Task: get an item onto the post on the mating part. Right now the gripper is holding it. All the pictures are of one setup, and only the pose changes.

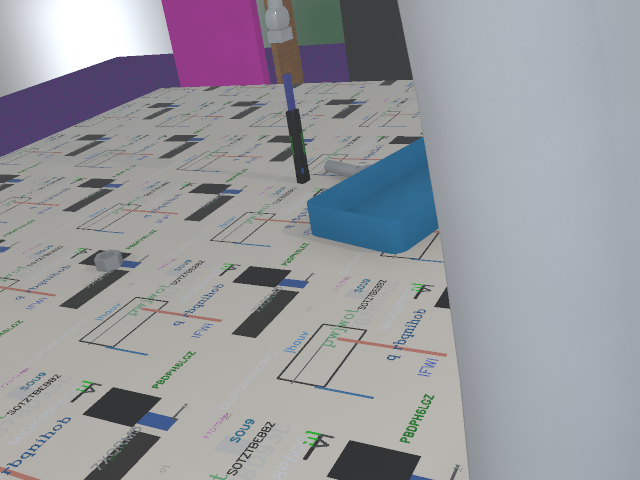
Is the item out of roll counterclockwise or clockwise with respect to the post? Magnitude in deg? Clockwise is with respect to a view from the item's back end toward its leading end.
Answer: 0°
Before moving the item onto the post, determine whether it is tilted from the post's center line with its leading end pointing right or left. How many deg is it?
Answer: 0°
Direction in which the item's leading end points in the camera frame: [0.14, 0.90, 0.41]
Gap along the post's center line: 29.9 mm

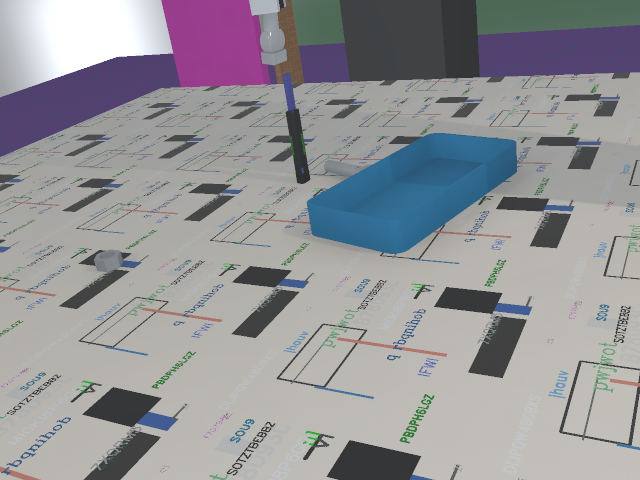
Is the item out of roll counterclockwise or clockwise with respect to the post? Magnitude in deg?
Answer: 6° clockwise
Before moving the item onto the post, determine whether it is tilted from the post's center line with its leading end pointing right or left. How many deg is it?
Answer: 4° left
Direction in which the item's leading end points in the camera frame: [0.06, 0.87, 0.48]
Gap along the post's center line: 11.8 mm

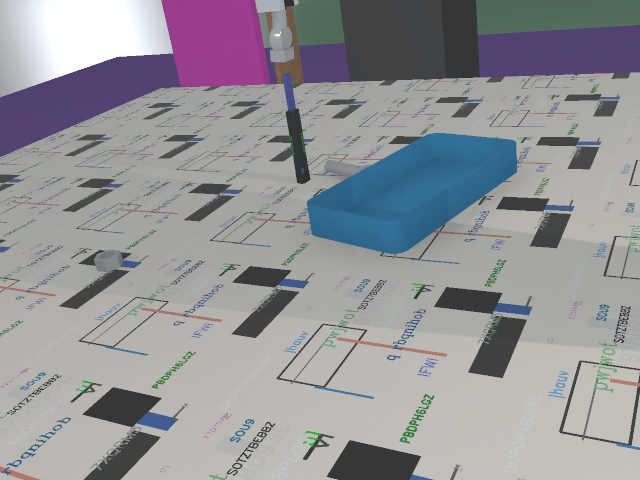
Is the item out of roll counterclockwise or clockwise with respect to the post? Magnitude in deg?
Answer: 6° counterclockwise
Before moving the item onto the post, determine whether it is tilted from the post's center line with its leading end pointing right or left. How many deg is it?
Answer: 5° left
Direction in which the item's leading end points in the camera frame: [0.06, 0.90, 0.43]
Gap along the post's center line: 12.1 mm

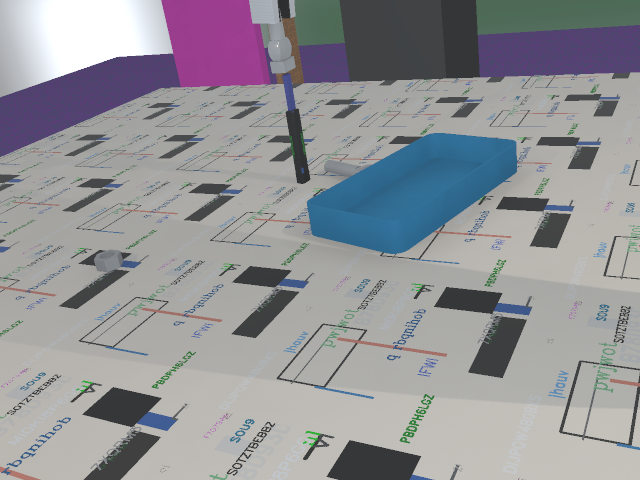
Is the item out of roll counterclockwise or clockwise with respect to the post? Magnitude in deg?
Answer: 1° counterclockwise
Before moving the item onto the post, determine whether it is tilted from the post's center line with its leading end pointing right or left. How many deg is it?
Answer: 1° right
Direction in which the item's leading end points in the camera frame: [0.16, 0.88, 0.44]
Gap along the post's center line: 3.7 mm

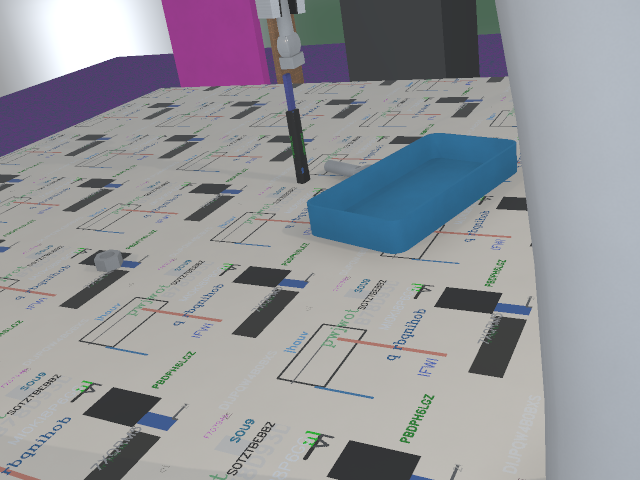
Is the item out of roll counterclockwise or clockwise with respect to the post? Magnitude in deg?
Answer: 1° clockwise
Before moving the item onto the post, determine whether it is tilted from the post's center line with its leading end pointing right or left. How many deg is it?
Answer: 2° right
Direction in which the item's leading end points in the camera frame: [0.18, 0.88, 0.45]
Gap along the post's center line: 6.7 mm

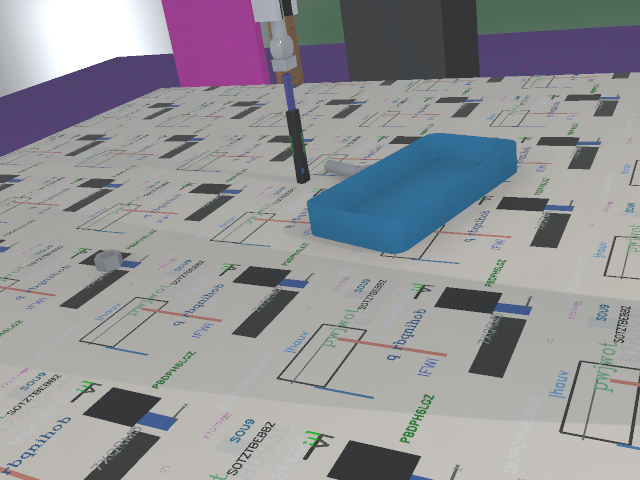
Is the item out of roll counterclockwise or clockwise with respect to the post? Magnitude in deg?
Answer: 0°
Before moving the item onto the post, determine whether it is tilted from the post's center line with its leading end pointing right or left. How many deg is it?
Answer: 0°
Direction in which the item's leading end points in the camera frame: [0.14, 0.90, 0.42]
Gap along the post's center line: 4.5 mm

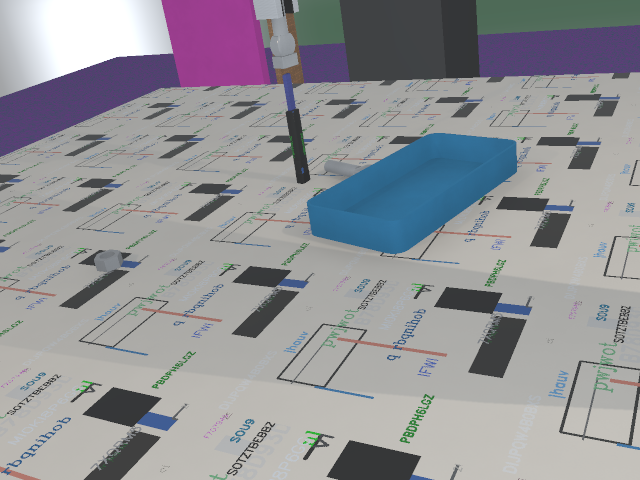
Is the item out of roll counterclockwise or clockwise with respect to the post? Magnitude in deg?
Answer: 13° clockwise
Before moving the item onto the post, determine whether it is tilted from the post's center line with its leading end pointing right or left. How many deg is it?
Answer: 0°
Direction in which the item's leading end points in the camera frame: [0.14, 0.90, 0.41]
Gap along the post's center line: 5.4 mm
